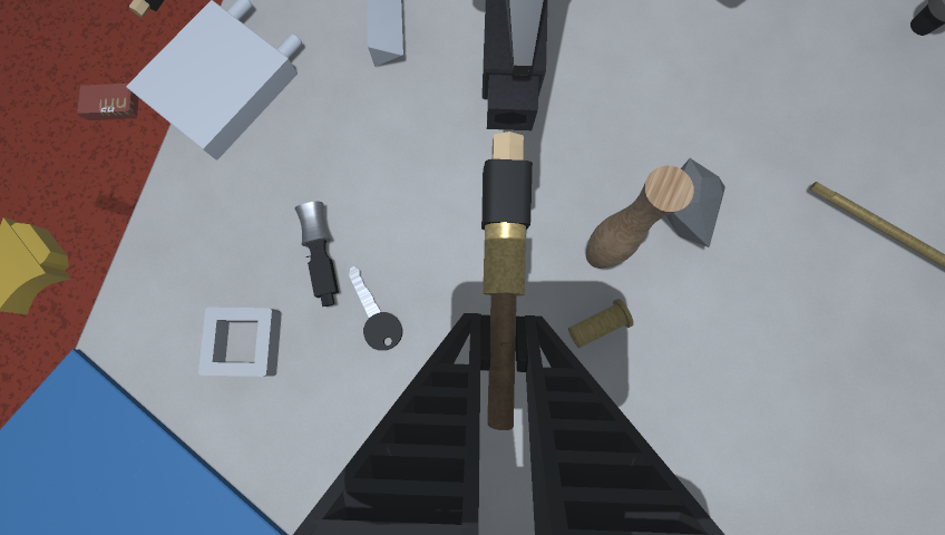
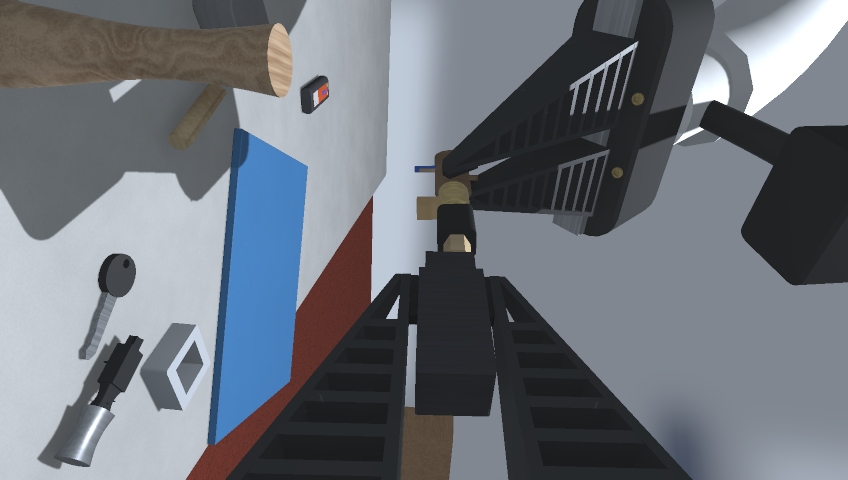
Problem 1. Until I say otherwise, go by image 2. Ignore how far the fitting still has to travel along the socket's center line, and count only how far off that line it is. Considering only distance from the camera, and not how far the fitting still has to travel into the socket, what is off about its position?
It is too far from the camera

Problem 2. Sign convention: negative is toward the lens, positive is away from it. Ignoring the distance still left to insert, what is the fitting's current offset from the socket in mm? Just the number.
1.1

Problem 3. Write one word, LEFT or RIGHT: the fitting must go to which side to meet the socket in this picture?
LEFT

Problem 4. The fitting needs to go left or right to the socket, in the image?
Left

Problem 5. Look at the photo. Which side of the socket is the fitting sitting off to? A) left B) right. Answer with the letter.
B
